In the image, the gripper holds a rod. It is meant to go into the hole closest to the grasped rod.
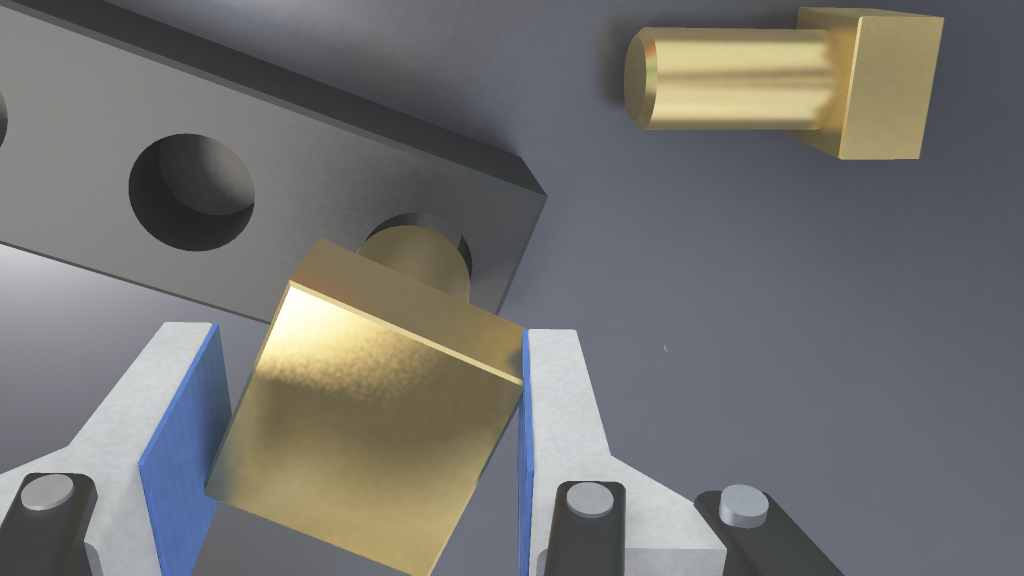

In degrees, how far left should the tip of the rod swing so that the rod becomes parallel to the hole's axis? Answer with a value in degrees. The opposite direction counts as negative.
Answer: 7
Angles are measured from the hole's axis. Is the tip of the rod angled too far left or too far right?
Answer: Too far right
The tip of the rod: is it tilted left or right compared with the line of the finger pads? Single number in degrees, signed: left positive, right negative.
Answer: 0
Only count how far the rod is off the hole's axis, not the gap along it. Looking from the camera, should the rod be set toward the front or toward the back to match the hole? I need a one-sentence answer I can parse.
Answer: It should be set toward the back.
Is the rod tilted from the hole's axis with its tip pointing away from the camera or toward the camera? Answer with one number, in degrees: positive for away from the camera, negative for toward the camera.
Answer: 3
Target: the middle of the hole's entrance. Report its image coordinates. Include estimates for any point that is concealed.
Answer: (415, 267)
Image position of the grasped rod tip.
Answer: (409, 281)
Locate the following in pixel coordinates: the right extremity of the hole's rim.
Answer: (472, 261)
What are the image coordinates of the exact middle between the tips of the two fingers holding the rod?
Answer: (374, 394)
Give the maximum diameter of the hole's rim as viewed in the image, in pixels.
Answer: 114 px
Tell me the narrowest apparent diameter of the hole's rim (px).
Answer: 107 px
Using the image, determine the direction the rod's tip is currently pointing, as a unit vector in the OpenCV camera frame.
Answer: [-0.02, -0.31, 0.95]
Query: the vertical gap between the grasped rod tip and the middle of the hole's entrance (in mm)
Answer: 17.5 mm
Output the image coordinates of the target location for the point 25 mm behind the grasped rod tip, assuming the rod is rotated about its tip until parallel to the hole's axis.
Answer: (414, 332)
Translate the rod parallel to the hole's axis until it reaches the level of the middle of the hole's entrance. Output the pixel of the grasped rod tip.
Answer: (407, 252)
